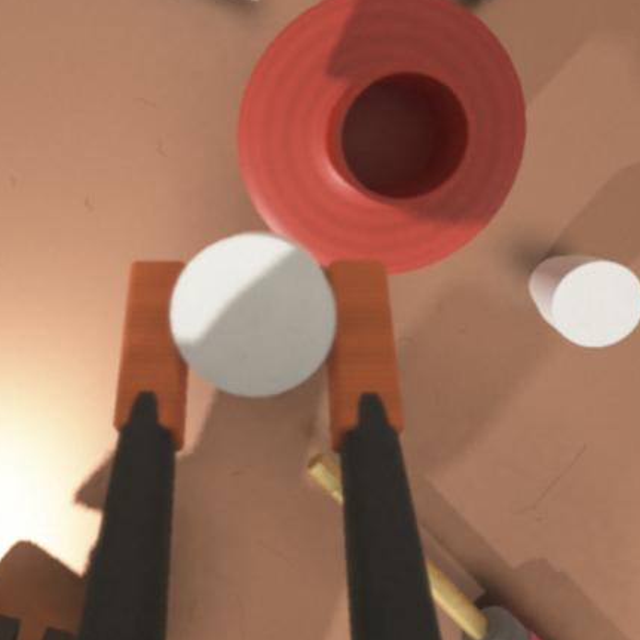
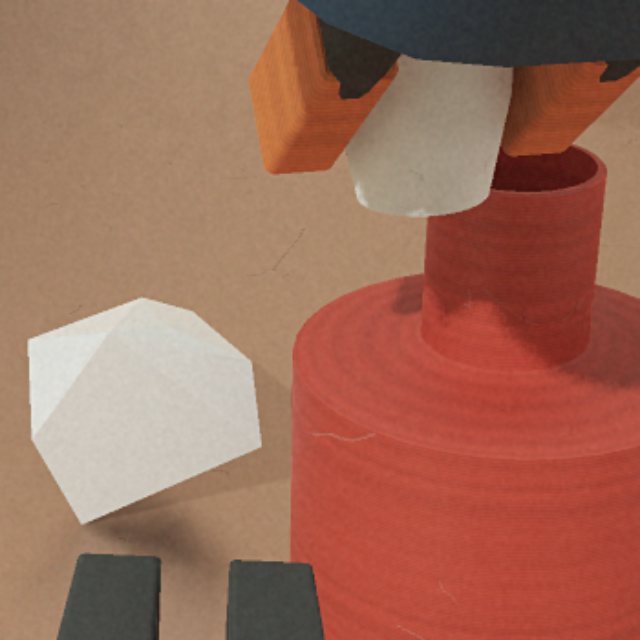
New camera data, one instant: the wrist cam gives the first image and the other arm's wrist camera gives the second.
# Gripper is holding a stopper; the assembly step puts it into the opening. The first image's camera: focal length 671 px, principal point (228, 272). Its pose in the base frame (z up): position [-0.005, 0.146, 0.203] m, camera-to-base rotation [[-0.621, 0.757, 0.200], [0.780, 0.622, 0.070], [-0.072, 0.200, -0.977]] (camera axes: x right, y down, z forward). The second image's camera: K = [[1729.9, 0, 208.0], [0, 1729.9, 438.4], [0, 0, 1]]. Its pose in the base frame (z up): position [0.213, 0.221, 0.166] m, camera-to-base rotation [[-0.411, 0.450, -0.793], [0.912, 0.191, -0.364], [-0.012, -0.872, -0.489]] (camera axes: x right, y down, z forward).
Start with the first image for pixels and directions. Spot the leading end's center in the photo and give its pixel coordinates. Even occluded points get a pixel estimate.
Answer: (264, 285)
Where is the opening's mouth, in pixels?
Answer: (404, 136)
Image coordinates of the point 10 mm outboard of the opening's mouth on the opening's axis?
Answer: (415, 136)
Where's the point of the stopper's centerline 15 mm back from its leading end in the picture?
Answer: (258, 302)
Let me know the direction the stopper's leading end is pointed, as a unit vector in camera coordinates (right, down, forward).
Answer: [0.12, -0.16, 0.98]
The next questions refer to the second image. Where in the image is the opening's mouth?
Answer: (518, 163)
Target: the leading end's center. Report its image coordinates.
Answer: (422, 193)
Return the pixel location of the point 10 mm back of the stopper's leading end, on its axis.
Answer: (421, 115)
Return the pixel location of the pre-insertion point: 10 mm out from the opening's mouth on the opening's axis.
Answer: (523, 95)
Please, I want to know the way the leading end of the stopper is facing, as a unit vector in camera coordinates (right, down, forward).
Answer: [0.07, 0.88, 0.46]
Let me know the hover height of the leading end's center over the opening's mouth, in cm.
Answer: 0.77
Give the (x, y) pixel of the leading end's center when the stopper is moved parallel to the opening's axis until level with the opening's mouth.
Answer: (419, 250)
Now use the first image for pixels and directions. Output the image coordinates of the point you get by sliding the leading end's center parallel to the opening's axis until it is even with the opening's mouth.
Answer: (265, 276)
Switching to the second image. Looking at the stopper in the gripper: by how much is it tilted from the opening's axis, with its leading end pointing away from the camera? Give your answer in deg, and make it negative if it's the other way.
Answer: -1.2
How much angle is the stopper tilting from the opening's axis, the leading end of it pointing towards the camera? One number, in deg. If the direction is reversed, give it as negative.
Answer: 1.2
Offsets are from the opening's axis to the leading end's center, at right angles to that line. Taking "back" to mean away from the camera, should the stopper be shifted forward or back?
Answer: back
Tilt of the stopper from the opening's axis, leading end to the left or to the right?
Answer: Right
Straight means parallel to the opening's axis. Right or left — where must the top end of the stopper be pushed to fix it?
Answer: It must be pushed to the right.
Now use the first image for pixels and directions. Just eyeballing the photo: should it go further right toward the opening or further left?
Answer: It should go further right.
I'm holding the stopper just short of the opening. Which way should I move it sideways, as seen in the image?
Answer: Right.
